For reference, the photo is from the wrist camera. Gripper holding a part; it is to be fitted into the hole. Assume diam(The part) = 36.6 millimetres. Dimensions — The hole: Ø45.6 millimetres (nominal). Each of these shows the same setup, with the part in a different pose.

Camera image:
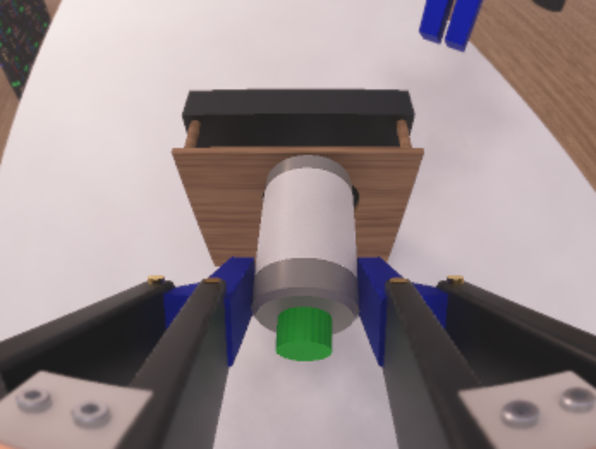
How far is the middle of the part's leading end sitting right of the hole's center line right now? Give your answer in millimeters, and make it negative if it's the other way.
-0.8

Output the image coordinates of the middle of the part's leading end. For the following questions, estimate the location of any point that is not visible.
(308, 183)

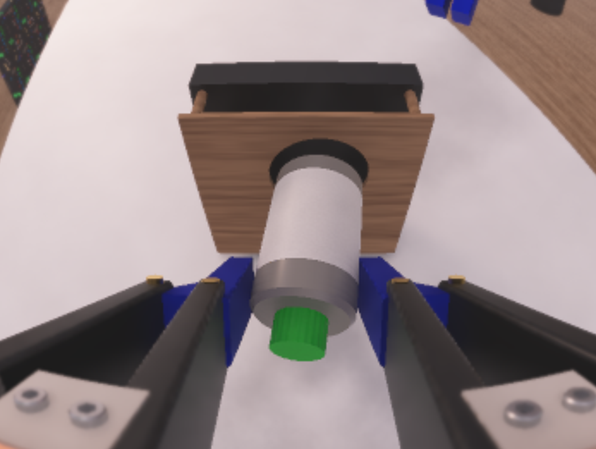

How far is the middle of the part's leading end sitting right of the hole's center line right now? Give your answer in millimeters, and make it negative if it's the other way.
0.2

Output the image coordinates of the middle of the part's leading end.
(319, 183)

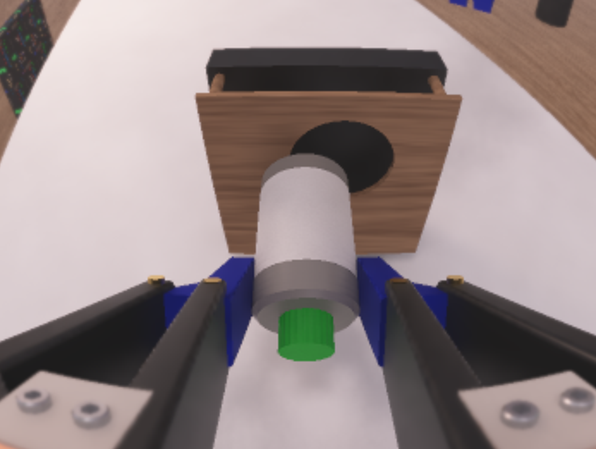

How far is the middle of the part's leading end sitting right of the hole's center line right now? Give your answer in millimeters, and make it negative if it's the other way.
-16.3

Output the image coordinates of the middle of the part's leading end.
(304, 182)

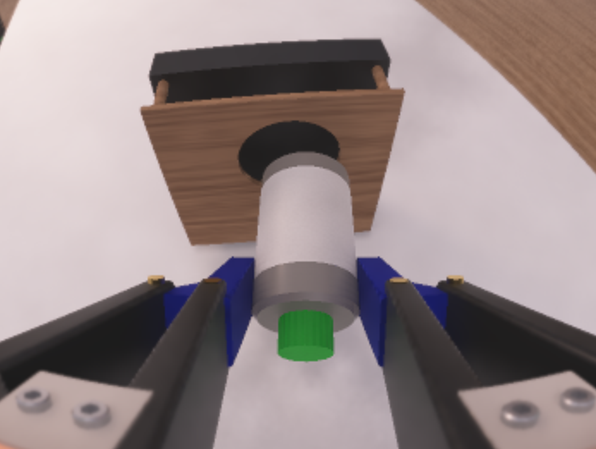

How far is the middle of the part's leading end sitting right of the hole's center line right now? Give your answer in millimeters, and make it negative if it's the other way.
5.7

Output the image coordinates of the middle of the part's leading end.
(305, 179)

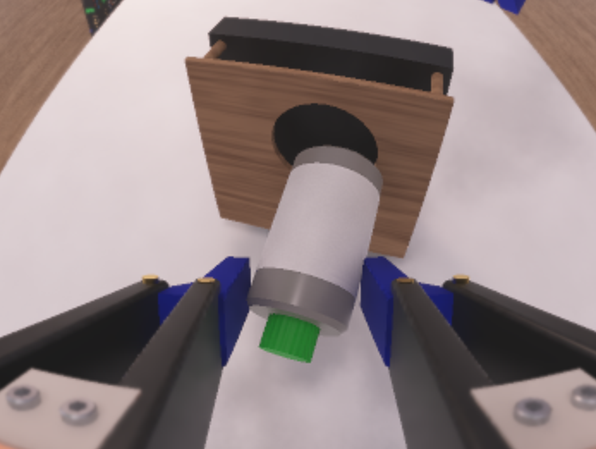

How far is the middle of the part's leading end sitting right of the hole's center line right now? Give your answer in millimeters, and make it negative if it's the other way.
8.9

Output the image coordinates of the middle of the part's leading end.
(339, 170)

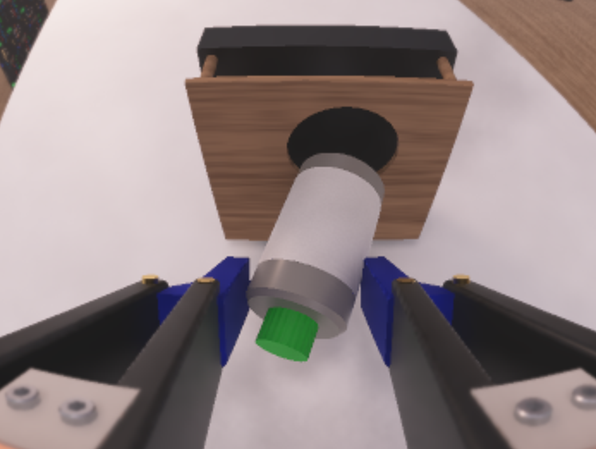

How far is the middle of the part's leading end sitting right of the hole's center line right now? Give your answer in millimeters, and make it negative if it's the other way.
-1.3

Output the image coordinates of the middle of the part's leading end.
(342, 180)
